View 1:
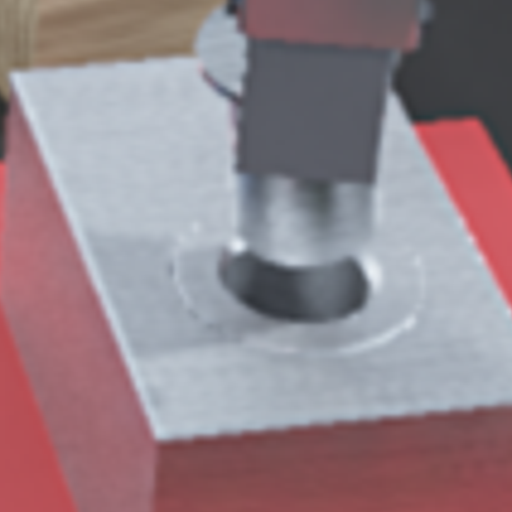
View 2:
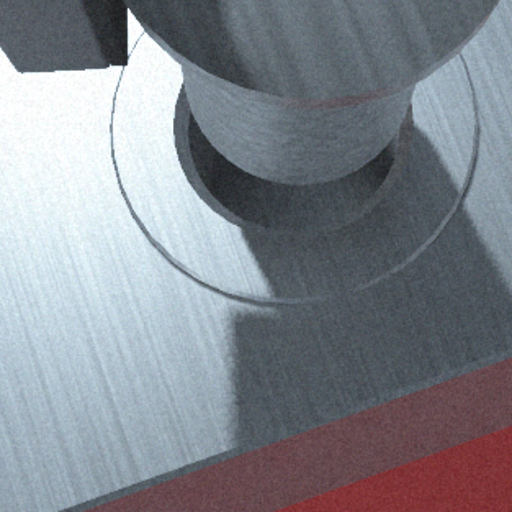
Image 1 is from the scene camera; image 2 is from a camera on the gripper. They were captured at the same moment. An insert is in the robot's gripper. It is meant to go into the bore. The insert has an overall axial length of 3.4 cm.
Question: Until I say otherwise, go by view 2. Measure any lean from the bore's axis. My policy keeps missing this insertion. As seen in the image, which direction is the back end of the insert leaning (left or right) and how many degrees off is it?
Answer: Right, 3 degrees

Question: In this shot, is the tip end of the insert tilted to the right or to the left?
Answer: It's tilted to the left.

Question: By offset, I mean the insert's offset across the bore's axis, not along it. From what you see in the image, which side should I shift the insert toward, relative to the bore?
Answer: The left

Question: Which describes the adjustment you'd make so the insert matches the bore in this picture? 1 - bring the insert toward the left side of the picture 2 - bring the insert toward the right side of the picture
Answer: 1

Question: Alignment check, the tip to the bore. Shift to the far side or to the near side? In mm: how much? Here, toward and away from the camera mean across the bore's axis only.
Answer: far side, 0.1 mm

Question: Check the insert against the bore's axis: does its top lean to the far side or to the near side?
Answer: near side

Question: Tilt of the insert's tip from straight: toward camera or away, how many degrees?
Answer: Away, 7°
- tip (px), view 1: (305, 219)
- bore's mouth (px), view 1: (299, 273)
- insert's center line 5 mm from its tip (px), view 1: (304, 193)
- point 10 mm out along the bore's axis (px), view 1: (305, 221)
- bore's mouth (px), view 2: (292, 123)
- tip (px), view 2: (299, 70)
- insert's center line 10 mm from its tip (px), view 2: (302, 26)
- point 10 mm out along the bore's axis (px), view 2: (288, 76)
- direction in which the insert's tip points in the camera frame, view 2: [-0.03, 0.03, 1.00]
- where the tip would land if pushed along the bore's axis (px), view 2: (303, 123)
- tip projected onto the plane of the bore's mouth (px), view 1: (298, 277)
